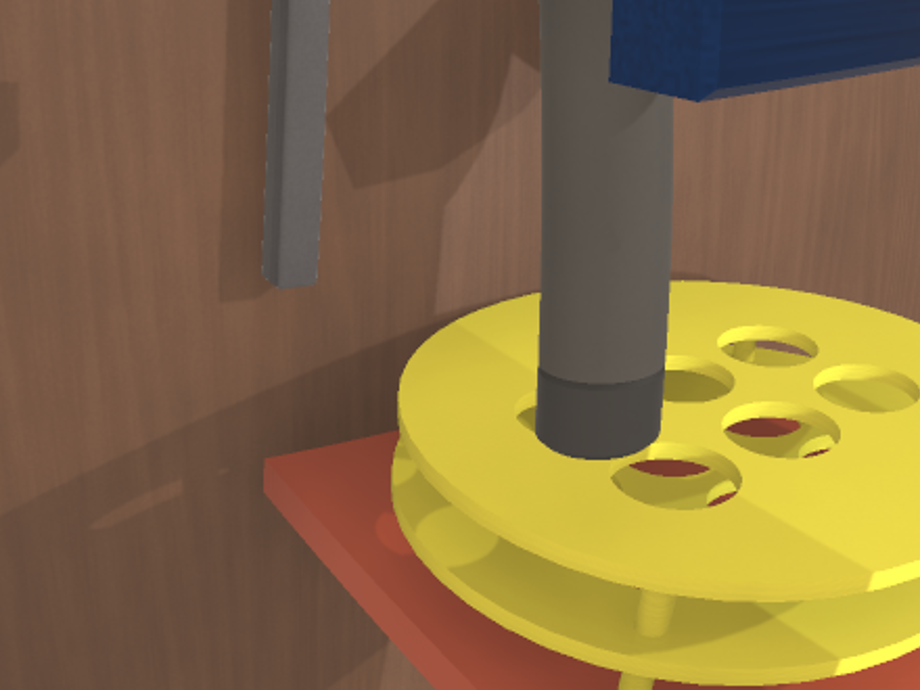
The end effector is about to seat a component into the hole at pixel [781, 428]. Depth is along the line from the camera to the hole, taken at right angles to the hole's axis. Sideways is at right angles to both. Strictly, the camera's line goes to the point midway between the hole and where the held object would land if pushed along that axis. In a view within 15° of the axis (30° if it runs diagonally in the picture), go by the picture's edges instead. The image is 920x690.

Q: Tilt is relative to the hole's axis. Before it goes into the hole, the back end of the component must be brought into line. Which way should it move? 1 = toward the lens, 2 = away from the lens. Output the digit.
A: 1
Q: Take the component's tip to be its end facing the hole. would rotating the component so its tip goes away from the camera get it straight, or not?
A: yes
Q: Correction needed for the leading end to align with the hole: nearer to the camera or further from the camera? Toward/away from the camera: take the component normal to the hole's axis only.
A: further
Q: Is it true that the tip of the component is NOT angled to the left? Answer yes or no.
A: yes
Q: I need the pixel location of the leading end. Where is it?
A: [597, 436]
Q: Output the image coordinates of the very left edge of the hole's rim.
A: [721, 422]
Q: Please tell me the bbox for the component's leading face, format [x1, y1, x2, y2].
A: [541, 414, 652, 460]
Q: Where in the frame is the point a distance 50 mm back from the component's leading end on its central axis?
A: [607, 69]
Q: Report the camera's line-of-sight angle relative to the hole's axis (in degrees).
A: 63°
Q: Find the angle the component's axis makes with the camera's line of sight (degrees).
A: 66°
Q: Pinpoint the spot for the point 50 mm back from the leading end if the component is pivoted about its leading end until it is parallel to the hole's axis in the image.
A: [635, 72]
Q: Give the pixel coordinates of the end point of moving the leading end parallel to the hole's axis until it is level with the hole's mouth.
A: [583, 516]
